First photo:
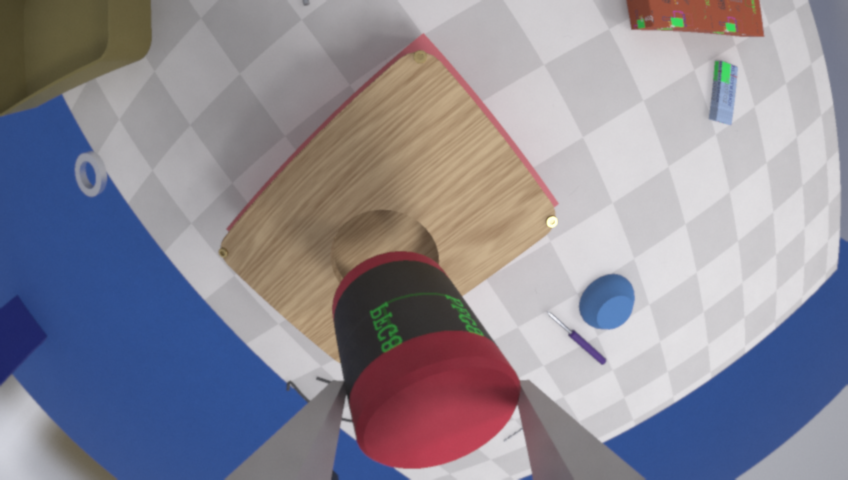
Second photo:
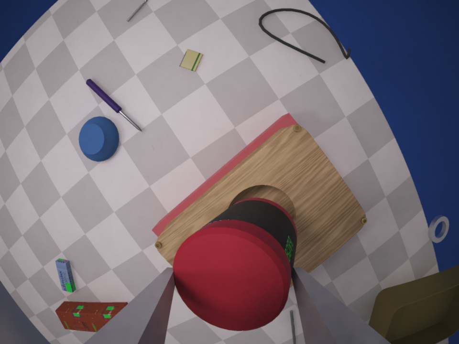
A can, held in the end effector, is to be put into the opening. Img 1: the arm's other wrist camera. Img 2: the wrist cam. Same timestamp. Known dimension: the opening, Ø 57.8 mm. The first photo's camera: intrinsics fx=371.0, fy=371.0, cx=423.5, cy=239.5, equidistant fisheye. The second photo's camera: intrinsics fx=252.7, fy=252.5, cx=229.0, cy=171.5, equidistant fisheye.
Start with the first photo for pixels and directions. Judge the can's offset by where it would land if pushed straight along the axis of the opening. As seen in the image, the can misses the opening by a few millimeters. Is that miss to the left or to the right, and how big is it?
To the right, 7.5 mm
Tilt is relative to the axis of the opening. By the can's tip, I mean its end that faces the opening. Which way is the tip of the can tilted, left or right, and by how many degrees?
Left, 18 degrees
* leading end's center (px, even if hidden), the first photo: [392, 303]
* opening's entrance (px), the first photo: [384, 261]
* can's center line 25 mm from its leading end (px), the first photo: [407, 339]
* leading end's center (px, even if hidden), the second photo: [257, 236]
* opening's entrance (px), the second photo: [261, 219]
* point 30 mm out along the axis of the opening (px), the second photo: [266, 233]
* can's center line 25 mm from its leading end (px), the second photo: [248, 250]
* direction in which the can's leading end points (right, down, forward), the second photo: [0.30, -0.09, 0.95]
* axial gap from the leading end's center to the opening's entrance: 3.78 cm
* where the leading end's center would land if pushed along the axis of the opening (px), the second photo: [252, 218]
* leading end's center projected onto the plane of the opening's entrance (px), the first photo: [398, 263]
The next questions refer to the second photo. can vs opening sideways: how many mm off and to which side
6.7 mm, left
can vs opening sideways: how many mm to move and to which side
6.7 mm, right
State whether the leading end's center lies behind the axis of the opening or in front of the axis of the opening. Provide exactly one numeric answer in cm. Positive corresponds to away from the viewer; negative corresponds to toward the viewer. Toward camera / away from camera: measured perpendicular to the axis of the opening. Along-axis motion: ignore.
-0.34
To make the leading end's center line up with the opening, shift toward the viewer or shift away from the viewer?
away
